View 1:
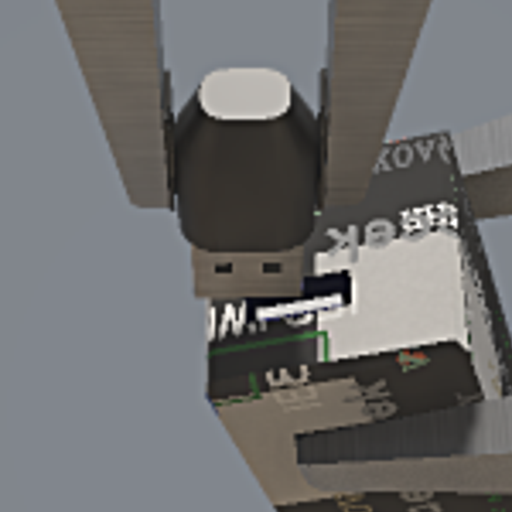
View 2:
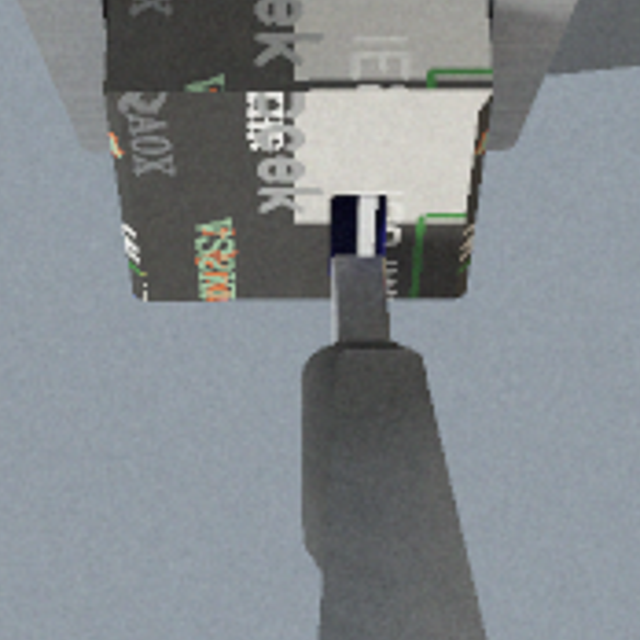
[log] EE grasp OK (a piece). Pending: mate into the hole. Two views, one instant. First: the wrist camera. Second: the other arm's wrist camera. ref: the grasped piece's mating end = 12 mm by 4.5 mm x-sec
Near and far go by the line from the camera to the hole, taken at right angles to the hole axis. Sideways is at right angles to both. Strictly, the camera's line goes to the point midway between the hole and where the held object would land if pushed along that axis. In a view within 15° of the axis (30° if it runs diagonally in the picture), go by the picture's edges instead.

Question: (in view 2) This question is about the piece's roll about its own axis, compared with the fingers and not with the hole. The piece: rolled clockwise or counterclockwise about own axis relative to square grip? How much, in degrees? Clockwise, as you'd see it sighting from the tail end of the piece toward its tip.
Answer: 0 deg

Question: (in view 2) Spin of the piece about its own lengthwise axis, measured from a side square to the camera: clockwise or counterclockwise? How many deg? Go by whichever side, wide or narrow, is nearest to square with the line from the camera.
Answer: clockwise, 3 deg

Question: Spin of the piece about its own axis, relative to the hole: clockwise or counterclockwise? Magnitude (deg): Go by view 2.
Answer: 0 deg

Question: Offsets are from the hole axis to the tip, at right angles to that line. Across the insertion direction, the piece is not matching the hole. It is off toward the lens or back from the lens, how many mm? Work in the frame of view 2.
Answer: Back from the lens, 4.4 mm.

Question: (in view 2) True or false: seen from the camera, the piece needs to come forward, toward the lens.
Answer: True

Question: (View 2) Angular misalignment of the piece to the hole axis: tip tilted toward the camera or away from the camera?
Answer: away

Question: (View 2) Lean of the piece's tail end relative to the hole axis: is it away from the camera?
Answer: no
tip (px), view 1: (248, 282)
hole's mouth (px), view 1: (297, 296)
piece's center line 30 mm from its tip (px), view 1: (245, 99)
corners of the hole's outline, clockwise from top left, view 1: (243, 288), (350, 268), (352, 305), (244, 324)
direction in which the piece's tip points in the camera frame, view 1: [0.00, 0.52, 0.85]
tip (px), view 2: (358, 306)
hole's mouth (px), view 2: (357, 237)
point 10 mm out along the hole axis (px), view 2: (359, 333)
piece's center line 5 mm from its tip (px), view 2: (360, 344)
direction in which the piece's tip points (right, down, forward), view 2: [-0.02, -0.69, 0.73]
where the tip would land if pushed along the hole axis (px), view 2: (357, 265)
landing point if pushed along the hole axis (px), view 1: (259, 304)
